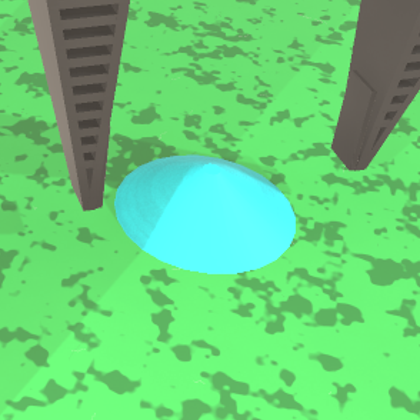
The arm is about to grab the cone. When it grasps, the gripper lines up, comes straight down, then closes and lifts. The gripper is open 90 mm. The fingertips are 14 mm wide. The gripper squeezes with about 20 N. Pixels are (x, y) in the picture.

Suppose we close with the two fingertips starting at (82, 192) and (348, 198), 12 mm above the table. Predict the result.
It slips out of the fingers as they lift.
